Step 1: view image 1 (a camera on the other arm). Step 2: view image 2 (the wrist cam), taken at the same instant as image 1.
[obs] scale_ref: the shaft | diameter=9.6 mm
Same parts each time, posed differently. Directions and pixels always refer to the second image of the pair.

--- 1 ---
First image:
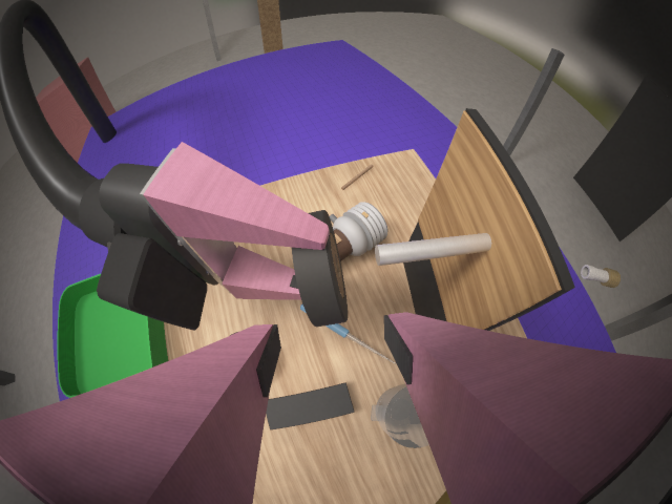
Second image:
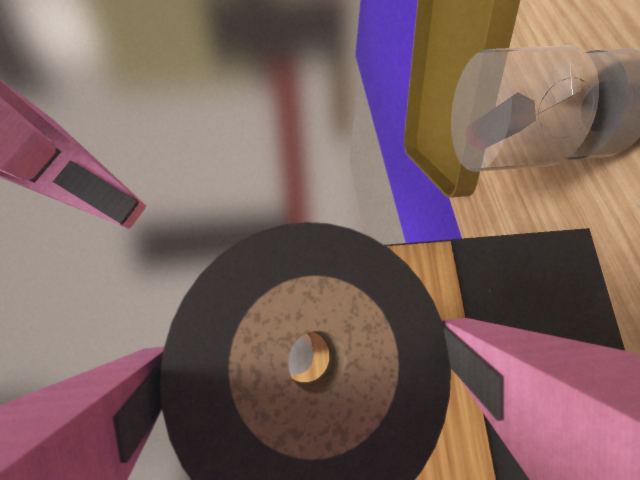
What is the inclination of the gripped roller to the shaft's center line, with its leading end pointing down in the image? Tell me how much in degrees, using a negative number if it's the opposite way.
1
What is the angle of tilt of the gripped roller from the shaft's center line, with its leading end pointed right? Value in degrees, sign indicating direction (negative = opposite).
-10

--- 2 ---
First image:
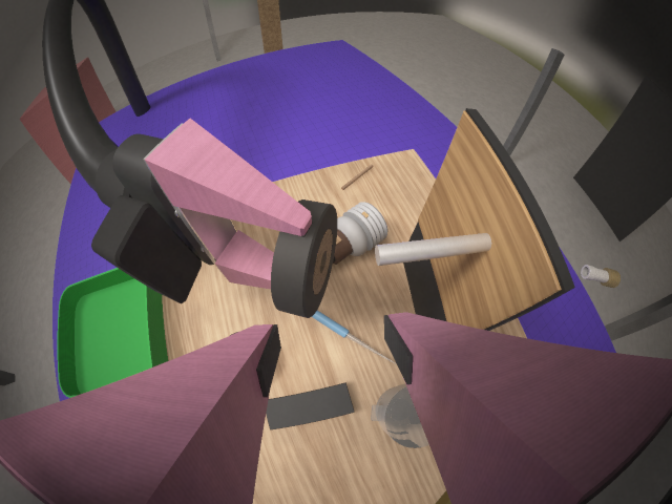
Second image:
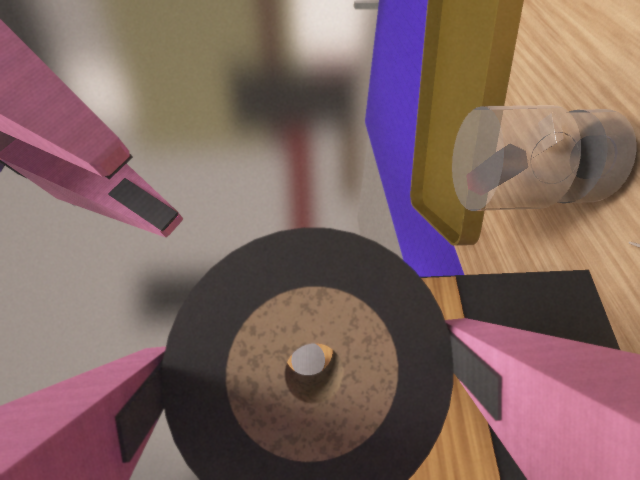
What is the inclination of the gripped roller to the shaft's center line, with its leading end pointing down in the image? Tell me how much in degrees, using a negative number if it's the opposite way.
-21
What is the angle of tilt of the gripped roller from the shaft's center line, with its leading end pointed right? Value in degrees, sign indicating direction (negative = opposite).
-5
